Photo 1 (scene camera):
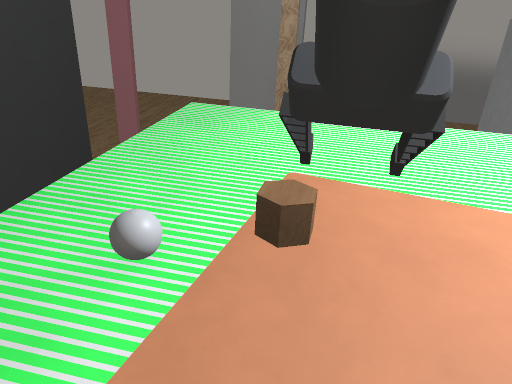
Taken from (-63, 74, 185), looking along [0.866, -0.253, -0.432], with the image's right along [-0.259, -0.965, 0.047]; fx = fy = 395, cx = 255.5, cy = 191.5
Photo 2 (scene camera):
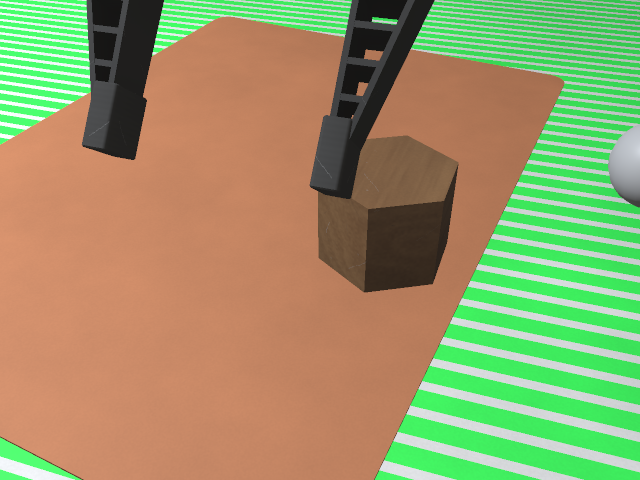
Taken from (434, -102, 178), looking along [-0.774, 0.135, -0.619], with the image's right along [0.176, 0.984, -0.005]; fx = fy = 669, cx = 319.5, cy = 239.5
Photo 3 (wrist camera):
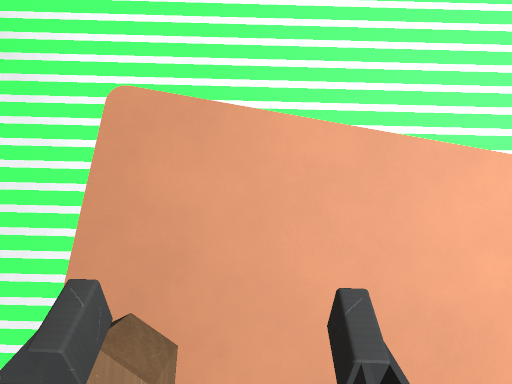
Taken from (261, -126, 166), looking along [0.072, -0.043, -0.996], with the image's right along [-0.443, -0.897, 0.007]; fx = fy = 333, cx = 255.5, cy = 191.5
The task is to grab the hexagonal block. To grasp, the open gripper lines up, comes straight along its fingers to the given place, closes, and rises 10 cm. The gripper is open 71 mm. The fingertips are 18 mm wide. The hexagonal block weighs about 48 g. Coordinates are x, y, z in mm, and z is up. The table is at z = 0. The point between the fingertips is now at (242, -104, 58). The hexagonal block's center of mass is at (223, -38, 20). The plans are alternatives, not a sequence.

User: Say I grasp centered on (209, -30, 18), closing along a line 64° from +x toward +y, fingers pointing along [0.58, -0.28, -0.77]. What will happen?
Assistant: It's held firmly, and lifts cleanly.

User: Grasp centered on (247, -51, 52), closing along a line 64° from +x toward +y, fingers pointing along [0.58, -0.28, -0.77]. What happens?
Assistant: The fingers miss it, and close on air.

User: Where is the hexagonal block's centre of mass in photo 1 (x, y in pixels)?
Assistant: (286, 212)

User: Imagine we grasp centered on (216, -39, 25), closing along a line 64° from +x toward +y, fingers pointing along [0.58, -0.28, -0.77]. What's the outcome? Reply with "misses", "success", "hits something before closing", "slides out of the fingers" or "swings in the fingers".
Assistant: success

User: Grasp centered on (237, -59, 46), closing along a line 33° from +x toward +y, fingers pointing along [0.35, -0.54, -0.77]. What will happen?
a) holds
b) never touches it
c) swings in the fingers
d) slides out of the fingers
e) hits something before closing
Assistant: d

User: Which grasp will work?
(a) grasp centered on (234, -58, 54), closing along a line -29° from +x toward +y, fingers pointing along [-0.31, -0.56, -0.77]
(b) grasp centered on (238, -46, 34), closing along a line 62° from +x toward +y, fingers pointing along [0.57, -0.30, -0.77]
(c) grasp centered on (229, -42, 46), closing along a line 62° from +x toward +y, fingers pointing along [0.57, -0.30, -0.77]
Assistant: (b)
